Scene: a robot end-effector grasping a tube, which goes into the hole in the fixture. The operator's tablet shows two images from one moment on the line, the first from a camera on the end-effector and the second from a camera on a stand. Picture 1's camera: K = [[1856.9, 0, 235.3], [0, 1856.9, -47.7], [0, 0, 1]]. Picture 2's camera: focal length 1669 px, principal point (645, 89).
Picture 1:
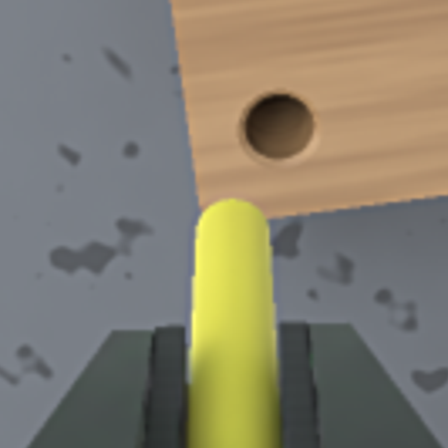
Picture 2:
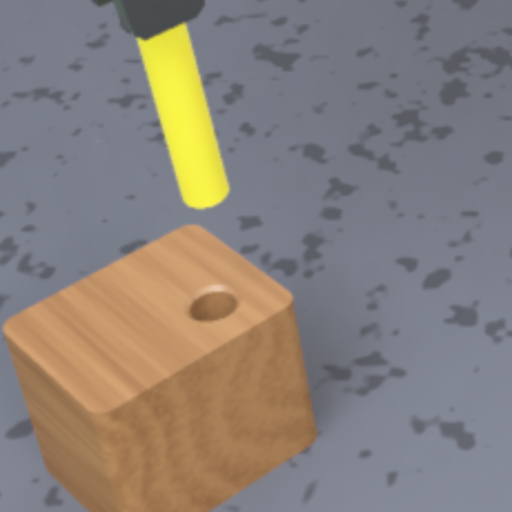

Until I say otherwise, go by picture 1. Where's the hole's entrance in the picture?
(279, 129)
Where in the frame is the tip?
(233, 233)
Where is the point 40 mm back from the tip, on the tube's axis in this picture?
(234, 426)
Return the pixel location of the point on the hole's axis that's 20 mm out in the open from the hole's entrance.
(292, 203)
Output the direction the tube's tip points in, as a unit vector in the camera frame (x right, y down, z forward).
[0.00, -0.21, 0.98]
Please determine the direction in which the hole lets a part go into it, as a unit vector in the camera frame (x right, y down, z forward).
[-0.04, -0.27, 0.96]
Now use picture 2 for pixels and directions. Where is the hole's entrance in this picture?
(212, 303)
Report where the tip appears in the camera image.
(205, 192)
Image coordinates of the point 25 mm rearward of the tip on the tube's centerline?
(169, 61)
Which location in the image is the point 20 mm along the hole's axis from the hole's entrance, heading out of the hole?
(191, 206)
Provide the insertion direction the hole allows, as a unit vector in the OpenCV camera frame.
[0.02, 0.84, 0.55]
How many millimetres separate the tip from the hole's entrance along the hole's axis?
25.9 mm
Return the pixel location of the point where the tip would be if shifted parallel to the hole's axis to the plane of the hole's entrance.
(232, 320)
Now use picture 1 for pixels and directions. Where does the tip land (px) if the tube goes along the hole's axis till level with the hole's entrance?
(223, 134)
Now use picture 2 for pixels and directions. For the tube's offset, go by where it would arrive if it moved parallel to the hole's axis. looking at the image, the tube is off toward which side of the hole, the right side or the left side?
the right side
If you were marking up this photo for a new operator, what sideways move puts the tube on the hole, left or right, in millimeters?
Left, 2.5 mm
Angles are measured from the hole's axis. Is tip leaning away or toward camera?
away
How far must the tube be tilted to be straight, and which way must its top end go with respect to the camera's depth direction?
3 degrees, top end away from the camera
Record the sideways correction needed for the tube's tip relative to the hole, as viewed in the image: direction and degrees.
Left, 3°
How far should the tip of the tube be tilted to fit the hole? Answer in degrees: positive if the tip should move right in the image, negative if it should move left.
-3°
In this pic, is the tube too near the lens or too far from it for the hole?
Too near
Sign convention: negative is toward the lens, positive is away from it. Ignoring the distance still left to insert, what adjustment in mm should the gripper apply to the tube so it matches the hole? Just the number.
5.7
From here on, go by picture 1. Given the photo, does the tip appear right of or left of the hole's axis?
Left
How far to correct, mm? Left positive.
-6.2 mm
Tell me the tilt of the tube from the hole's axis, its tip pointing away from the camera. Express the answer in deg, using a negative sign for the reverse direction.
4
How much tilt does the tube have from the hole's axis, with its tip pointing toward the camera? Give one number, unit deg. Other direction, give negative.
-4
